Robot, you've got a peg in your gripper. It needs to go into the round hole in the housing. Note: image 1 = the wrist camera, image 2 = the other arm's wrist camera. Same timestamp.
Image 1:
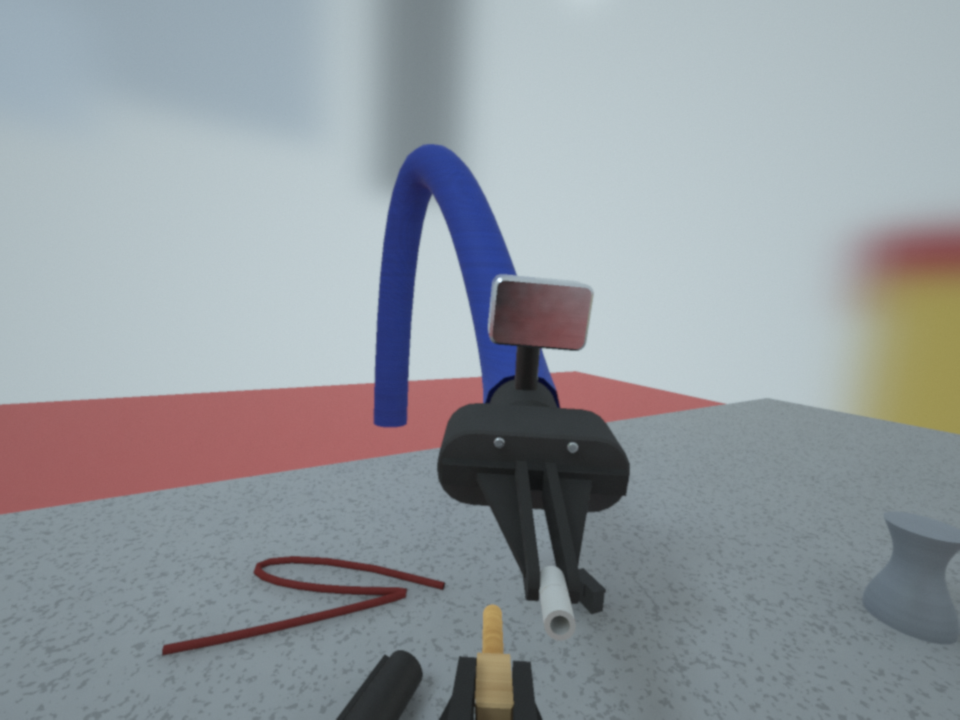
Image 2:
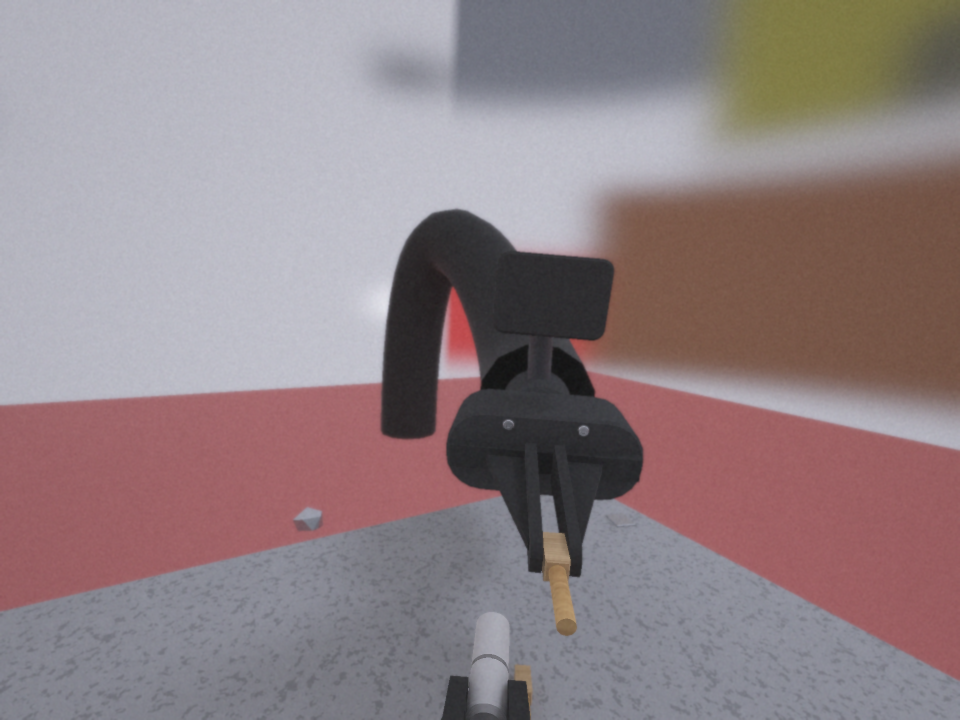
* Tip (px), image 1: [492, 613]
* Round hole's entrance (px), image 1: [559, 625]
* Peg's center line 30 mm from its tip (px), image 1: [493, 707]
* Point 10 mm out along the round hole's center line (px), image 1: [565, 651]
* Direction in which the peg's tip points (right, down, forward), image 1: [0.02, -0.04, 1.00]
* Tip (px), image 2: [566, 627]
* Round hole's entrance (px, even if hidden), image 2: [492, 626]
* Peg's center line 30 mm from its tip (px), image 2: [553, 549]
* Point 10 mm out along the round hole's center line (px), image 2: [495, 596]
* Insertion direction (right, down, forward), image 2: [-0.09, 0.21, -0.97]
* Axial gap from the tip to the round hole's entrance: 0 mm
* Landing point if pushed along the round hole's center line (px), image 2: [566, 628]
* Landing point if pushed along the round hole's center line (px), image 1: [492, 613]
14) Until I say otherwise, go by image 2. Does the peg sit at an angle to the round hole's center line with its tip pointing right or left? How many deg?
Right, 2°
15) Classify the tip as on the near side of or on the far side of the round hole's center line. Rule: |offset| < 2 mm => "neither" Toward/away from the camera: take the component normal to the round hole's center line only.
neither
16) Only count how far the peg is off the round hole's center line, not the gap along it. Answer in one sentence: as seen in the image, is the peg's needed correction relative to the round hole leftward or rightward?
Its needed correction is leftward.
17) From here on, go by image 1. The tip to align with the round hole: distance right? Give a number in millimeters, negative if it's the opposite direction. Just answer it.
18
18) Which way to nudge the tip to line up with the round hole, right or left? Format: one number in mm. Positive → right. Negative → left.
18
